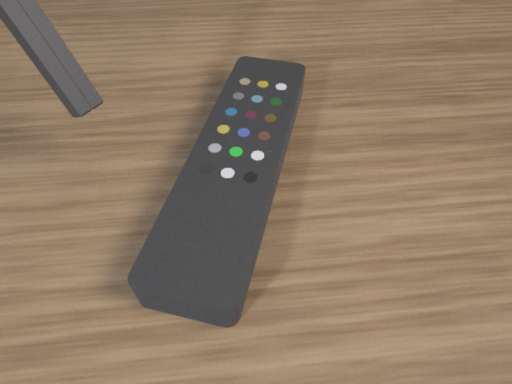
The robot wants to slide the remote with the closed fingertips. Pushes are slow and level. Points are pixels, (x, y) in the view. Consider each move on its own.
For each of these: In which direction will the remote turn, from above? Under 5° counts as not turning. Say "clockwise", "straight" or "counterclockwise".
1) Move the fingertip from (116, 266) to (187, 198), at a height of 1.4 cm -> counterclockwise
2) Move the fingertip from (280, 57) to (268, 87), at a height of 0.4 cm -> straight
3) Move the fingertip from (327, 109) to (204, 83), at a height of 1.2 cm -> counterclockwise
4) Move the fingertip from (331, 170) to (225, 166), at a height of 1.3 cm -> clockwise
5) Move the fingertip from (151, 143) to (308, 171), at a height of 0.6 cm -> clockwise
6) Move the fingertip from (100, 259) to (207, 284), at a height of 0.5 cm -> counterclockwise
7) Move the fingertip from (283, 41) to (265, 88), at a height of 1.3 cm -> straight
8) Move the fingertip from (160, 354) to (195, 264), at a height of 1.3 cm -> straight
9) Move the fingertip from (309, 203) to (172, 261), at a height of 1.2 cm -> clockwise
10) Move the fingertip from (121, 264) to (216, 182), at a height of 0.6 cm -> counterclockwise
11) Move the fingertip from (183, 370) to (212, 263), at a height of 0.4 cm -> straight
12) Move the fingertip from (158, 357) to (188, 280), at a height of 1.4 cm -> straight
